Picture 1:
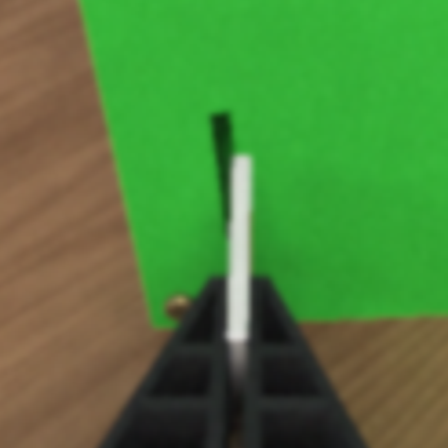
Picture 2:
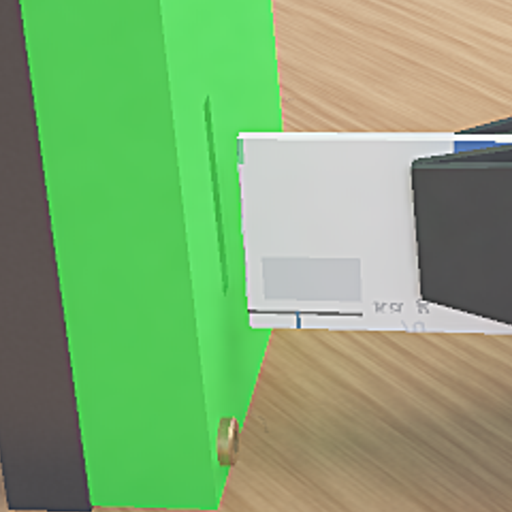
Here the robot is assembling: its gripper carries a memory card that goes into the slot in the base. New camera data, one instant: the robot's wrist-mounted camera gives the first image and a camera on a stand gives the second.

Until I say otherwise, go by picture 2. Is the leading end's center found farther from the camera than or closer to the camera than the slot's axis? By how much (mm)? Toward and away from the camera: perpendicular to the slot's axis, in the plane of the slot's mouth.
Farther, 4.1 mm

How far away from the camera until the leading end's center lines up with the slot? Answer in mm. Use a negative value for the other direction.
-4.1

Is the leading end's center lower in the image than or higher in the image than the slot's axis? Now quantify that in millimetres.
Lower, 3.8 mm

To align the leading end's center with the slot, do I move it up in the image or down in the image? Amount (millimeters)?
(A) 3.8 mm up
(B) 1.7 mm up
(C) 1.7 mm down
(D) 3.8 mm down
A

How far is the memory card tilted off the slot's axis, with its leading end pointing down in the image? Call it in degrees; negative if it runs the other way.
-0.7

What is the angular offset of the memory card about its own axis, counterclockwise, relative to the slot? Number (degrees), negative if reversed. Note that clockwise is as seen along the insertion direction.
-4.0
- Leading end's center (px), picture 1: (243, 217)
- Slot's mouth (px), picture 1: (228, 180)
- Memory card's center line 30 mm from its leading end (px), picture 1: (239, 385)
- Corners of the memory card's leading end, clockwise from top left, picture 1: (234, 155), (249, 155), (251, 272), (237, 272)
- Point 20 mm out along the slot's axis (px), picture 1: (223, 281)
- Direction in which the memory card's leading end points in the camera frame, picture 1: [0.00, -0.68, 0.73]
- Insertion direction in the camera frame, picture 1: [0.00, -0.67, 0.74]
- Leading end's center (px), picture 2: (243, 230)
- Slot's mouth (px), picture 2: (216, 197)
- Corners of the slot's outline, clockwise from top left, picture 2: (208, 93), (228, 284), (224, 298), (203, 104)
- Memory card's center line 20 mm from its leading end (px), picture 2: (414, 233)
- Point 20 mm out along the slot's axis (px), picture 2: (389, 197)
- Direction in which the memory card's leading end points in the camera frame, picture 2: [-0.98, 0.00, 0.19]
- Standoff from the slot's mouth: 2.4 mm
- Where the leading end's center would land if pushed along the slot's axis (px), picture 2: (223, 230)
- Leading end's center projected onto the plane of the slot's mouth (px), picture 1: (243, 206)

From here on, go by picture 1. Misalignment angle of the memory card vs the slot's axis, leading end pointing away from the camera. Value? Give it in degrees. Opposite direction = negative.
-0.9

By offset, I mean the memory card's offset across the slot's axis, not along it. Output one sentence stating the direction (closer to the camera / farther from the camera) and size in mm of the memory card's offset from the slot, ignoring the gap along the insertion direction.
The memory card is 5.1 mm farther from the camera.

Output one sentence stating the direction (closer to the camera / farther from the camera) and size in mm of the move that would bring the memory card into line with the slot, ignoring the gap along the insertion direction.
Move it 5.1 mm closer to the camera.
